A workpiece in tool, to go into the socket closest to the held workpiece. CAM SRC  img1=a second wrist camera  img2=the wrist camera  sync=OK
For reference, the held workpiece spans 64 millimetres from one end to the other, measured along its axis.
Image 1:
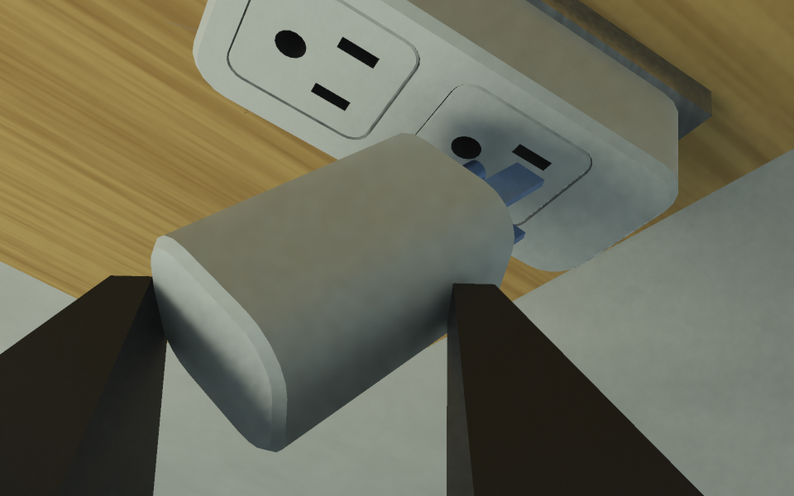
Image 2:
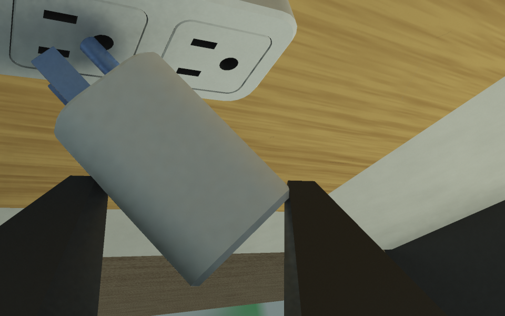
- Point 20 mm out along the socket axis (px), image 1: (473, 240)
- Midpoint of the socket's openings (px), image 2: (78, 38)
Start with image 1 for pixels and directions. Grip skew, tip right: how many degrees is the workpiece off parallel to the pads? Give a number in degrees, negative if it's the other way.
45
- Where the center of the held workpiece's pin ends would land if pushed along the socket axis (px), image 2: (66, 39)
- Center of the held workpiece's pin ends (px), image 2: (67, 55)
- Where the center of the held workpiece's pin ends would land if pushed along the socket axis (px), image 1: (505, 166)
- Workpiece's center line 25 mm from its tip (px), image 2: (133, 124)
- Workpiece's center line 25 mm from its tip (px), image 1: (409, 237)
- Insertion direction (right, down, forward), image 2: [-0.22, -0.87, 0.44]
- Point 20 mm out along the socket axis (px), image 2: (82, 101)
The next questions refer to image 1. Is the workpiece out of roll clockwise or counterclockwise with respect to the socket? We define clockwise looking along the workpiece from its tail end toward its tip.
Counterclockwise
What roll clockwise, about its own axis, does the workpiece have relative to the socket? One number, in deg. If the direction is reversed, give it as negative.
-26
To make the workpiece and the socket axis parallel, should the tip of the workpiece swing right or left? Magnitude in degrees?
32° left
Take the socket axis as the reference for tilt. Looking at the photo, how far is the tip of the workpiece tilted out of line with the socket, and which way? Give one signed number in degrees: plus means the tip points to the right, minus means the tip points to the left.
32°
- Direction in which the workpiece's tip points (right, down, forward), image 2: [-0.70, -0.71, 0.12]
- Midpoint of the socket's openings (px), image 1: (491, 162)
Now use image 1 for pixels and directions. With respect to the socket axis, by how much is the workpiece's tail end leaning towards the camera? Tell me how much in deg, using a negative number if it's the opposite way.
13
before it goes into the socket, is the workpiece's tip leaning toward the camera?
no
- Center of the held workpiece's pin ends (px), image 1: (501, 186)
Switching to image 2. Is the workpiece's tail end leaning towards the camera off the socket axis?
No
